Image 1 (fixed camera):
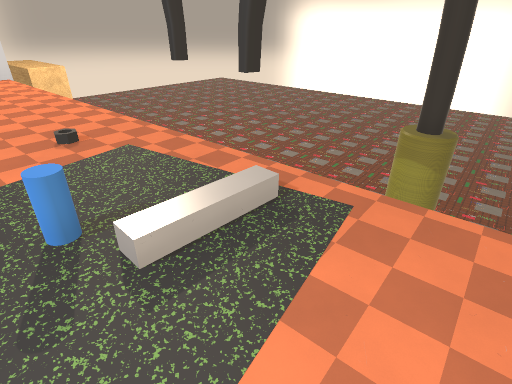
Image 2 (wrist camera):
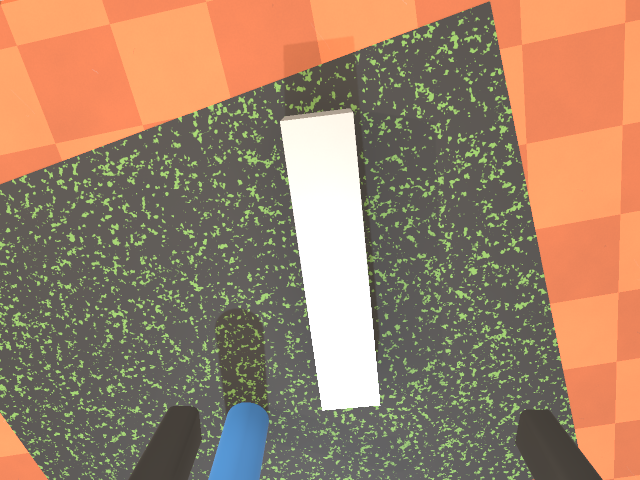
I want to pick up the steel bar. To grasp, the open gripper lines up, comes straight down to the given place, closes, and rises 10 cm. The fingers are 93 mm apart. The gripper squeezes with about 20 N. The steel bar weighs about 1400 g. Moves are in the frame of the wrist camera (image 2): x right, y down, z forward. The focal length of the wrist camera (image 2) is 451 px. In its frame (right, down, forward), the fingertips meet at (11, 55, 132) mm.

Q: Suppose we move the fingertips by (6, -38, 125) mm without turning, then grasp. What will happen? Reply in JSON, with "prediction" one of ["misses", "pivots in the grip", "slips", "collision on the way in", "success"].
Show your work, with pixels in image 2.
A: Open fingertips: (269, 269) and (432, 270)
Their height above the table: 16 mm
Way in: clear.
The fingers overlap it by 13 mm from their tips.
Width at the pads: 36 mm
Once gripped, the pads press on it about 5° from head-on.
Weight: about 1400 g
Center of mass: (335, 268), 1 mm horizontally from the middle of where it's gripped
The pads can hold that.
Answer: {"prediction": "success"}

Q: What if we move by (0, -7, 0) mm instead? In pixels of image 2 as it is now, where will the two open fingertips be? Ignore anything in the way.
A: (200, 402) and (517, 405)
